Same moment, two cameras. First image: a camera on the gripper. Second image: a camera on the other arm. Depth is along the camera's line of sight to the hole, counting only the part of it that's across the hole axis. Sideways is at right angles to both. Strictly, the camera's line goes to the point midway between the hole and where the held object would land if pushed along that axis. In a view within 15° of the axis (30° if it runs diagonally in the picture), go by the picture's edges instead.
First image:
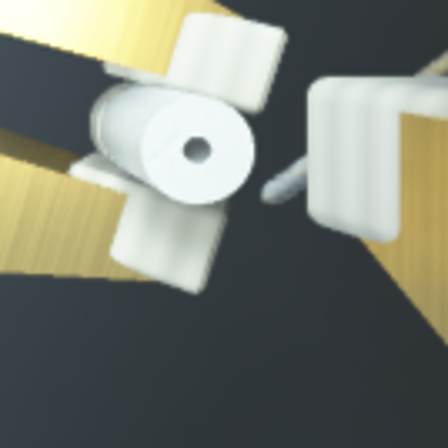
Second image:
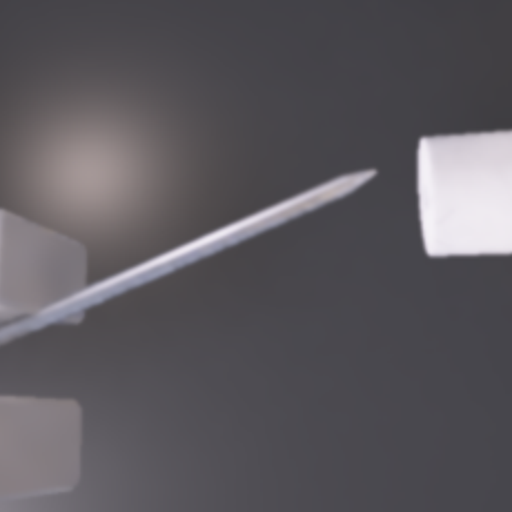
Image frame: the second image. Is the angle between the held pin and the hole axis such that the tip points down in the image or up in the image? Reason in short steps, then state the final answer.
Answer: Tip at (376, 170)
30 mm back along its center line: (59, 309)
If it were straight, that would be at (43, 191)
The difference has a component of 115.8 px down in the image
At about 10.85 px/mm, that's 115.8 / 10.85 = 10.7 mm
Its back end leans asin(10.7 / 30) = 21° that way, so its tip points up in the image
Answer: up

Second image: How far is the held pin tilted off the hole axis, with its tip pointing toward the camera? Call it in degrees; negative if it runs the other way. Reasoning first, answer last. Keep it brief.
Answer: If it were straight, the held pin would be seen about 87° from end-on
It's seen about 81° from end-on
Its back end leans 87 - 81 = 6° toward the camera, so its tip points away from the camera
Answer: -6

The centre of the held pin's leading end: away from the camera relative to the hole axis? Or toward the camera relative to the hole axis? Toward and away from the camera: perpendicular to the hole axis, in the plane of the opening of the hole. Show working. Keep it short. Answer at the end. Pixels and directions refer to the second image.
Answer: The second image: tip at (376, 170), hole at (426, 196)
The first image: tip at (264, 200), hole at (197, 150)
Let g be the gap along the axis, d the offset away from the second image's camera, and s the offset downward in the second image
s ≈ -2.3 mm
In the second image it looks 3.8 mm out along the axis: 0.99 g + 0.1 d = 3.8
In the first image it looks 6.0 mm out along the axis: 0.28 g + 0.95 d - 0.11 s = 6.0
Solving: g = 3.3 mm, d = 5.1 mm
Answer: away
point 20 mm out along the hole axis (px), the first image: (283, 185)
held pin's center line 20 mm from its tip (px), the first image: (363, 131)
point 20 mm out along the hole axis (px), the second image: (171, 210)
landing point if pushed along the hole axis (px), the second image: (417, 168)
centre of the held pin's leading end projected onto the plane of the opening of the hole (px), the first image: (250, 194)

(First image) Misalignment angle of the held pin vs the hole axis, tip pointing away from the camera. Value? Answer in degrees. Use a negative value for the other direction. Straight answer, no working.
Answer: 9

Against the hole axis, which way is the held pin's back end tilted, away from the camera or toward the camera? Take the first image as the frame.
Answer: toward
